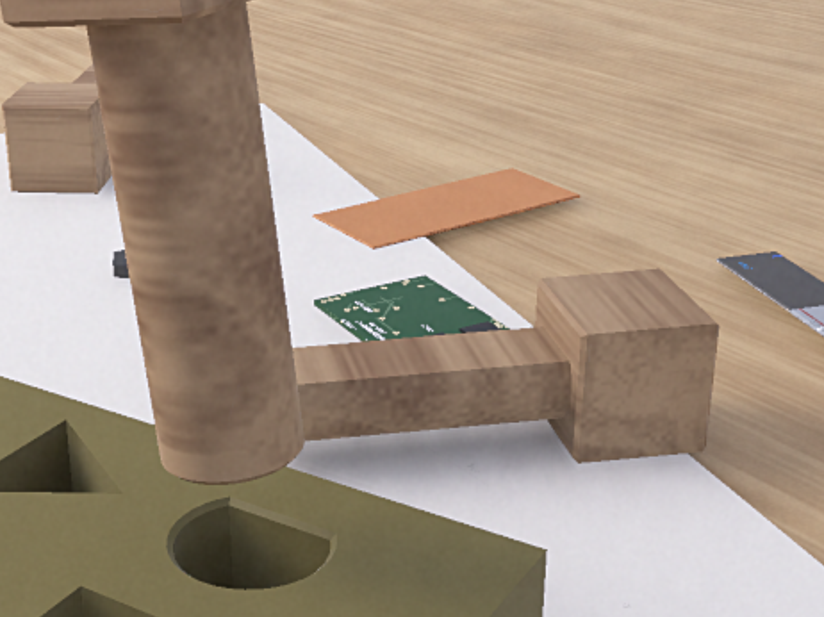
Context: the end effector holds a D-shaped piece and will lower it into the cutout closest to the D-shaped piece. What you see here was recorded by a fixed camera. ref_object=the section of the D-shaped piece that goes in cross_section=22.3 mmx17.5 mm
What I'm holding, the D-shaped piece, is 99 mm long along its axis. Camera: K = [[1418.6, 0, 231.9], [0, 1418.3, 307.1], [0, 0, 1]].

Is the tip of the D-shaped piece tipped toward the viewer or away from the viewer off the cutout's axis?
toward
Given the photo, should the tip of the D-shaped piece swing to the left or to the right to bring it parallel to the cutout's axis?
left
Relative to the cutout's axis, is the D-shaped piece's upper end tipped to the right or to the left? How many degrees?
left, 5.8°
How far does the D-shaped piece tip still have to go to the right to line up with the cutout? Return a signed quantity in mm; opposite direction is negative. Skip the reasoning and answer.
2.3
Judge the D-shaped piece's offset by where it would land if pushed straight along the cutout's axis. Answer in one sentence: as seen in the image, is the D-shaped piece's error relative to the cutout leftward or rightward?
Its error is leftward.
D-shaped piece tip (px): (233, 454)
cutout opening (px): (251, 539)
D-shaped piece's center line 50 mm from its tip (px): (185, 137)
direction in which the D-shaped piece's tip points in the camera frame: [0.14, 0.93, 0.33]
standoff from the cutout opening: 15.7 mm
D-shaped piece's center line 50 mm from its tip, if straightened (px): (220, 141)
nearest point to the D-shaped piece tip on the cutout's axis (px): (248, 453)
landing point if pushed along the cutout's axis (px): (237, 540)
